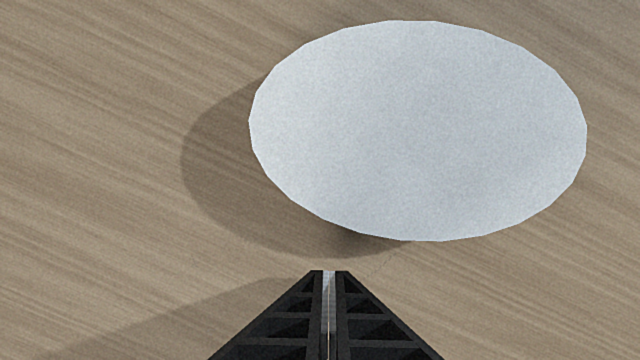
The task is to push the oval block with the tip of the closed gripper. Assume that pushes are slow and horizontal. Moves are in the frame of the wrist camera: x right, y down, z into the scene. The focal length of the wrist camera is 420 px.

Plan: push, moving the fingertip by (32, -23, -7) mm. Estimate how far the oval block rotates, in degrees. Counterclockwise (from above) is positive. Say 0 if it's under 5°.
19

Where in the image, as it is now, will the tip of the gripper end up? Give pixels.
(438, 212)

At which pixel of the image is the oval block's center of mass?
(408, 131)
